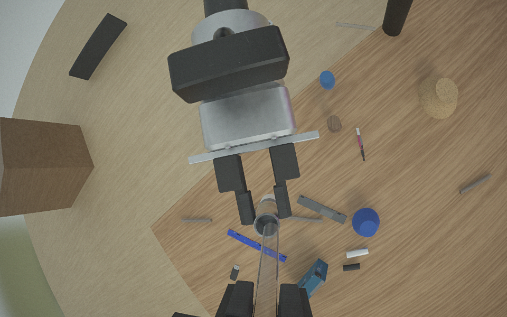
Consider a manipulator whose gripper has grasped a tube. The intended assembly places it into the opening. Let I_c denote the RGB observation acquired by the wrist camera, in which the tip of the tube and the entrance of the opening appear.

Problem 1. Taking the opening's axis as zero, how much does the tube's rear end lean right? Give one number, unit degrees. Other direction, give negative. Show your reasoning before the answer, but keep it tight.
Leading end at (271, 229)
50 mm back along its center line: (267, 277)
If it were straight, that would be at (269, 254)
The difference has a component of 1.9 px left
At about 2.23 px/mm, that's 1.9 / 2.23 = 0.9 mm
Its rear end leans asin(0.9 / 50) = 1° that way, so its leading end points right
Final answer: -1
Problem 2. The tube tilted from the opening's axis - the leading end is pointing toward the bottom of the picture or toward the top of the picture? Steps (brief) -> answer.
Leading end at (271, 229)
50 mm back along its center line: (267, 277)
If it were straight, that would be at (269, 254)
The difference has a component of 23.7 px toward the bottom of the picture
At about 2.01 px/mm, that's 23.7 / 2.01 = 11.8 mm
Its rear end leans asin(11.8 / 50) = 14° that way, so its leading end points toward the top of the picture
Final answer: up
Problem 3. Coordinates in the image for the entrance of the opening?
(266, 225)
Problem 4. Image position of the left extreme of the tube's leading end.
(263, 229)
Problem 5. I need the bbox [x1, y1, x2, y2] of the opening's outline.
[255, 215, 277, 236]
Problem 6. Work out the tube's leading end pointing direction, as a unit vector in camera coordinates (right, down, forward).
[0.07, -0.18, 0.98]
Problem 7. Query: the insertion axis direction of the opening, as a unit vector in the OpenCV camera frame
[0.06, 0.06, 1.00]
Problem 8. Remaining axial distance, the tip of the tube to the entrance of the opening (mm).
Can't tell exactly when looking along the axis: probably 7 to 25 mm. A side view would help.
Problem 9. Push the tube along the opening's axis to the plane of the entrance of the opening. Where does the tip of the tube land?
(271, 225)
